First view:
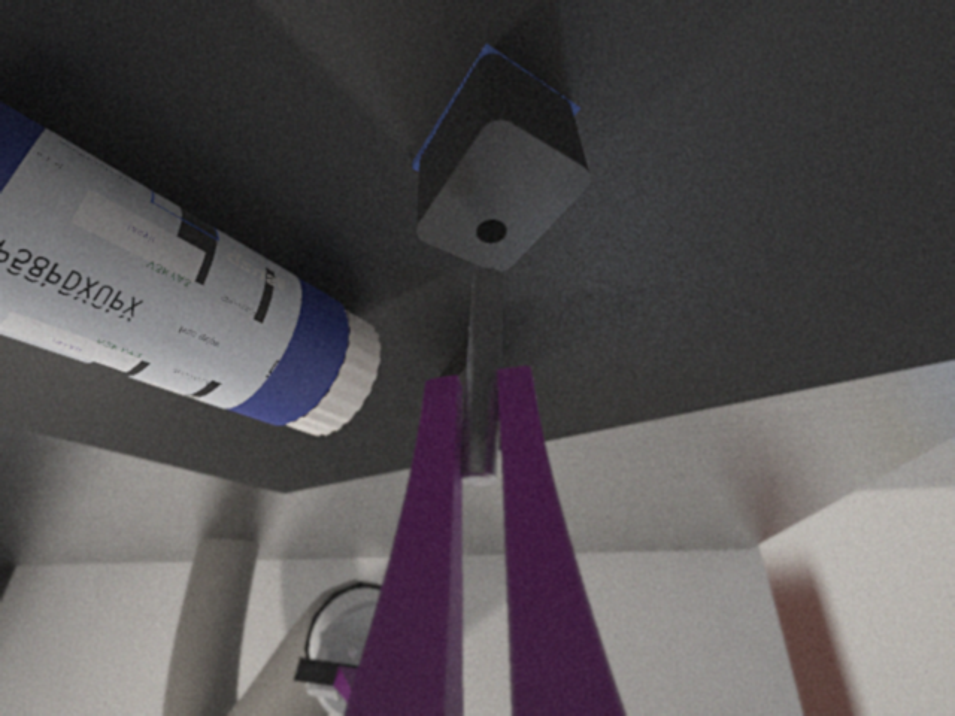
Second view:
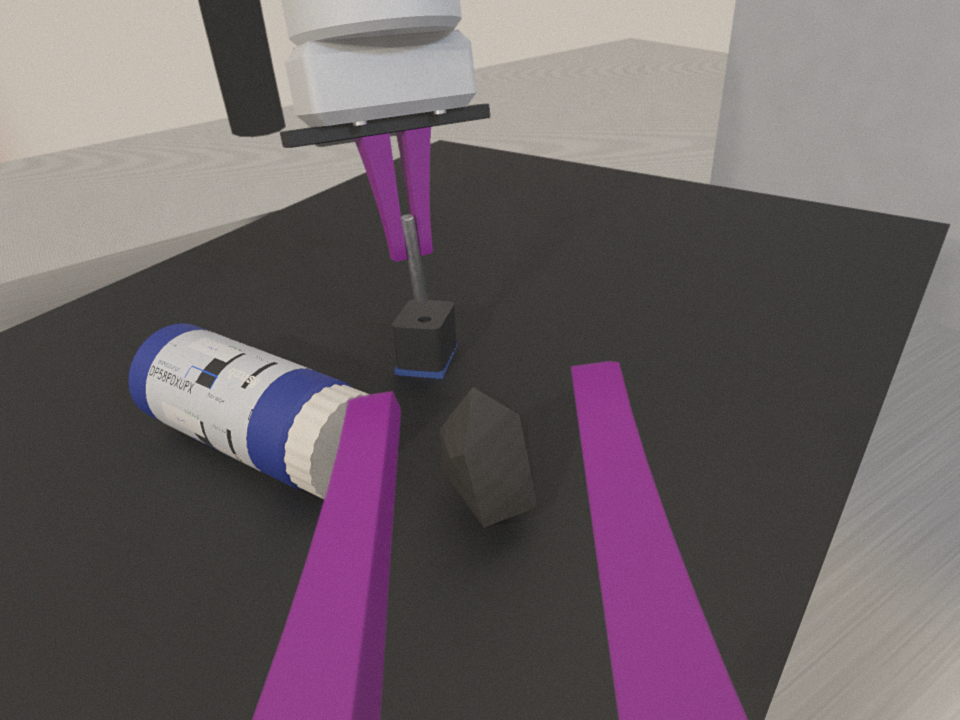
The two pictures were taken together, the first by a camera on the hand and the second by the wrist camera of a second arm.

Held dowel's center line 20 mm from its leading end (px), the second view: [414, 261]
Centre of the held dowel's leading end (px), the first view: [488, 276]
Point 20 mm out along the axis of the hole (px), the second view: [421, 279]
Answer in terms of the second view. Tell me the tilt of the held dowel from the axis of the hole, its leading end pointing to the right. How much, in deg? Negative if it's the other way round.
4
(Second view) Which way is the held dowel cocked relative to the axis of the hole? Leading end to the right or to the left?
Right
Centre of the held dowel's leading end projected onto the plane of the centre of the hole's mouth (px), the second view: [423, 321]
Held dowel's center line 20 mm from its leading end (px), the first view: [483, 365]
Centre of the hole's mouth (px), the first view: [491, 231]
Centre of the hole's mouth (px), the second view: [424, 319]
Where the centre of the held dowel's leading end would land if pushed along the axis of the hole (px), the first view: [486, 239]
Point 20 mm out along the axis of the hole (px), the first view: [497, 308]
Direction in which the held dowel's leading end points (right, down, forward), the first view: [0.05, -0.86, 0.51]
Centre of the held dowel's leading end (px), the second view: [421, 301]
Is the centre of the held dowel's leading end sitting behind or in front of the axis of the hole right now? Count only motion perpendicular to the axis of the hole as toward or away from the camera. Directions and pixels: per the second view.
In front
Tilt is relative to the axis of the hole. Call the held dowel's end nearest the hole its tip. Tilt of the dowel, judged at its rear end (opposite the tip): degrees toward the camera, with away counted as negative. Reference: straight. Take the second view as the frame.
4°
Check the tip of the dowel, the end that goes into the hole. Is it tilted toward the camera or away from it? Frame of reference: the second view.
Away from it
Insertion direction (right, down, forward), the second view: [0.04, 0.87, 0.50]
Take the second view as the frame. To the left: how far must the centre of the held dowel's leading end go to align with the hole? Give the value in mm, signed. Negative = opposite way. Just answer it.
-0.6
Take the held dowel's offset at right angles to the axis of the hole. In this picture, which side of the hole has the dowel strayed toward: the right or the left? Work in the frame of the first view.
It has strayed toward the left.
